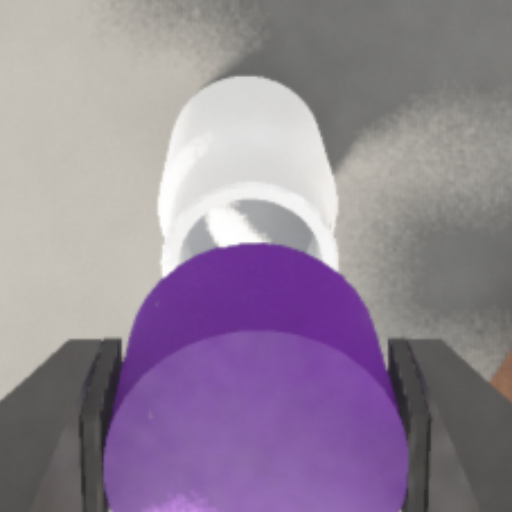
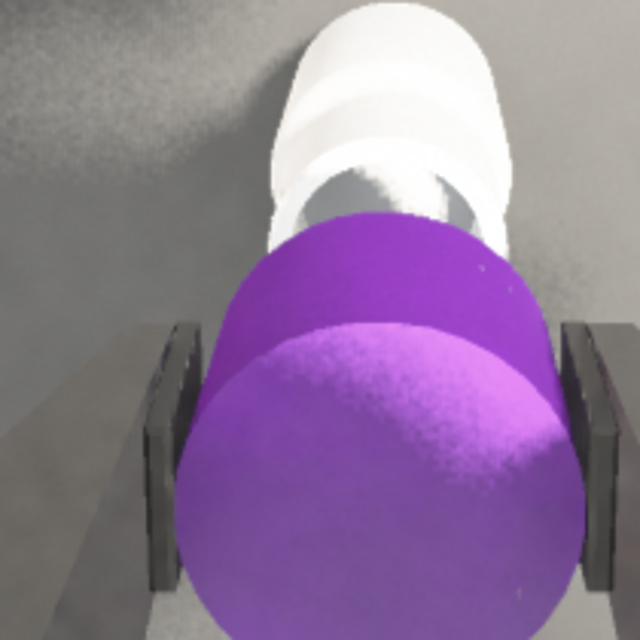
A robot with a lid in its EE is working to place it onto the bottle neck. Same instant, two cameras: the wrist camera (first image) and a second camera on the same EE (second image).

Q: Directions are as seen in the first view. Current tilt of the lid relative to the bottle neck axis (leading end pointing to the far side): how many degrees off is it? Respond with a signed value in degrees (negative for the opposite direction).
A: 0

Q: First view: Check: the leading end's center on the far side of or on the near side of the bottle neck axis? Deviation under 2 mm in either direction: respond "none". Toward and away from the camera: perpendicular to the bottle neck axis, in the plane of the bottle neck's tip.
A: none
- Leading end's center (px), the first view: (253, 358)
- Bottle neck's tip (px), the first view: (250, 267)
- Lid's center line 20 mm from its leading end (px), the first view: (256, 451)
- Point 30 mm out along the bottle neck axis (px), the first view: (254, 365)
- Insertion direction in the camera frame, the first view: [-0.02, -0.23, 0.97]
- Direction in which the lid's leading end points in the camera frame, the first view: [-0.02, -0.23, 0.97]
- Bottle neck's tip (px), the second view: (387, 254)
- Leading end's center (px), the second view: (384, 370)
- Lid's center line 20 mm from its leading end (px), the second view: (380, 490)
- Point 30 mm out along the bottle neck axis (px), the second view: (382, 381)
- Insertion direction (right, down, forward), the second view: [0.02, -0.19, 0.98]
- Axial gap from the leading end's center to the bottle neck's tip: 28.1 mm
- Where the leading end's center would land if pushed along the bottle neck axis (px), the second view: (388, 253)
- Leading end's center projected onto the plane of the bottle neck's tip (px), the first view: (249, 268)
